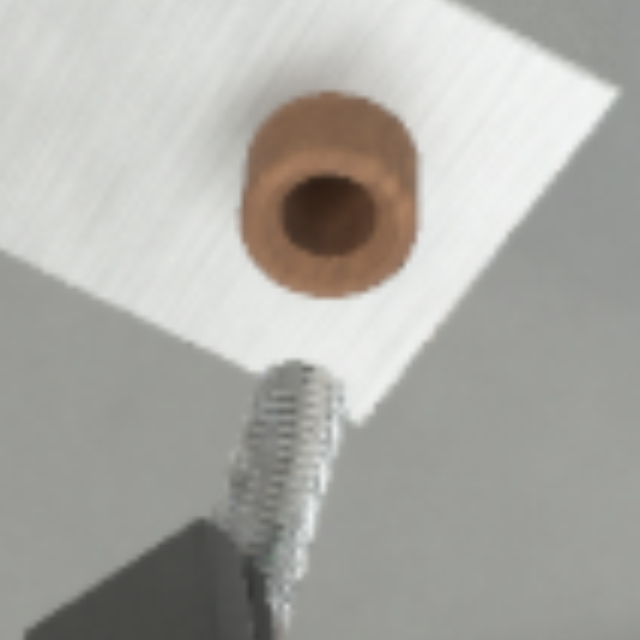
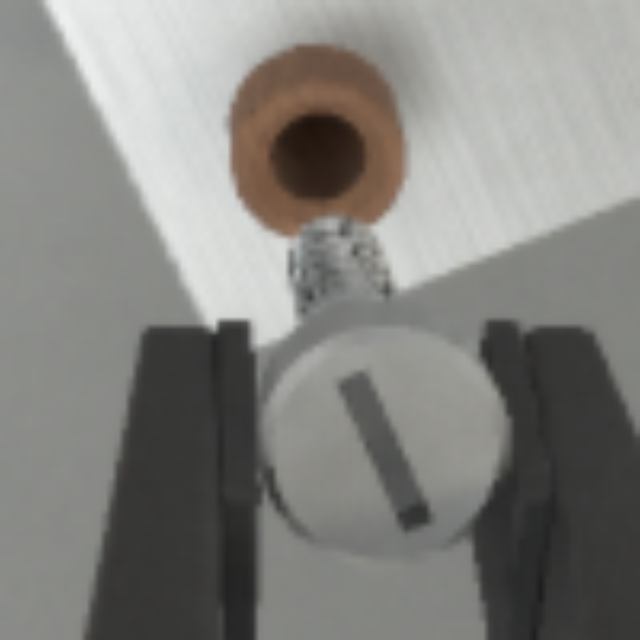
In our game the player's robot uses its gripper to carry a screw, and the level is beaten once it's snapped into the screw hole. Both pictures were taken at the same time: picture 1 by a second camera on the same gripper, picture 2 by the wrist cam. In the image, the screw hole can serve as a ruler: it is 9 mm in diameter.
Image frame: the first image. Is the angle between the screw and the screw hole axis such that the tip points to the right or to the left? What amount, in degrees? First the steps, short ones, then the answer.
Tip at (303, 392)
10 mm back along its center line: (276, 481)
If it were straight, that would be at (297, 471)
The difference has a component of 20.1 px to the left
At about 12.72 px/mm, that's 20.1 / 12.72 = 1.6 mm
Its back end leans asin(1.6 / 10) = 9° that way, so its tip points to the right
Answer: right, 9°
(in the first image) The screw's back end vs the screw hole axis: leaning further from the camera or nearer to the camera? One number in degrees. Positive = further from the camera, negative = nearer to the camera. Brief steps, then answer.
Tip at (303, 392)
10 mm back along its center line: (276, 481)
If it were straight, that would be at (297, 471)
The difference has a component of 13.0 px further from the camera
At about 9.73 px/mm, that's 13.0 / 9.73 = 1.3 mm
Its back end leans asin(1.3 / 10) = 7° that way, so its tip points nearer to the camera
Answer: 7
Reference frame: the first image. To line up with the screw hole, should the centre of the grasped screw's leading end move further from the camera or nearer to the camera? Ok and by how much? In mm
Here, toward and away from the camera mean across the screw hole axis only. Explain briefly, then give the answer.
The first image: tip at (303, 392), screw hole at (328, 227)
The second image: tip at (335, 260), screw hole at (319, 164)
Let g be the gap along the axis, d the offset away from the first image's camera, and s the offset to the right in the first image
s ≈ -1.0 mm
In the first image it looks 13.5 mm out along the axis: 0.55 g + 0.83 d = 13.5
In the second image it looks 7.9 mm out along the axis: 0.39 g - 0.68 d + 0.62 s = 7.9
Solving: g = 23.3 mm, d = 0.8 mm
Answer: nearer, 0.8 mm
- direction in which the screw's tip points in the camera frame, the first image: [0.29, -0.71, 0.65]
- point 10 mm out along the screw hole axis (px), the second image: (325, 209)
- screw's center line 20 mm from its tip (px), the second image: (351, 325)
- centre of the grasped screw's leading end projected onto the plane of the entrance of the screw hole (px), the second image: (319, 151)
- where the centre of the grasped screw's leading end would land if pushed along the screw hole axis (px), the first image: (316, 234)
